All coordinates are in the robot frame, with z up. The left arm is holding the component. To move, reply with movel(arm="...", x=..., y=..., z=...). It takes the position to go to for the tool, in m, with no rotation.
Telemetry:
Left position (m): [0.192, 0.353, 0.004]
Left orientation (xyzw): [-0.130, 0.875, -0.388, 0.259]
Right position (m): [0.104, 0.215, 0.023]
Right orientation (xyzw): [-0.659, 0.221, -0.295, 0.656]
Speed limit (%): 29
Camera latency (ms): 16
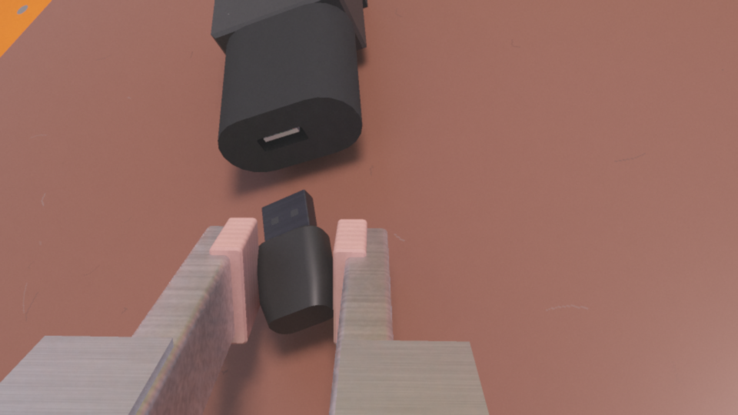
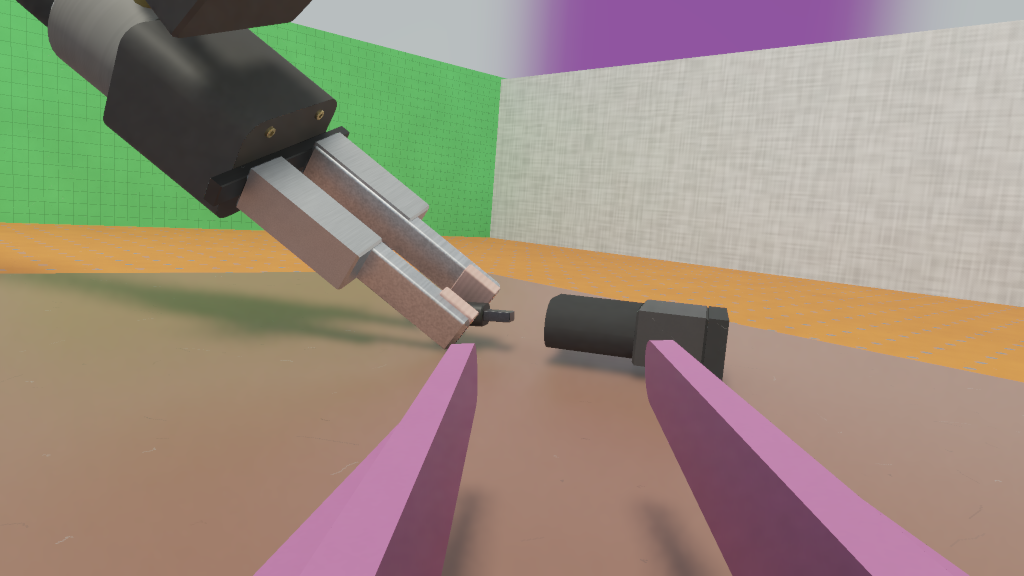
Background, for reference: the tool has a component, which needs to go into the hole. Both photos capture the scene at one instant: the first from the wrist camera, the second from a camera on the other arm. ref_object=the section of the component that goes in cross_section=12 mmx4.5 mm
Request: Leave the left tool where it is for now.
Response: movel(arm="left", x=0.192, y=0.353, z=0.004)
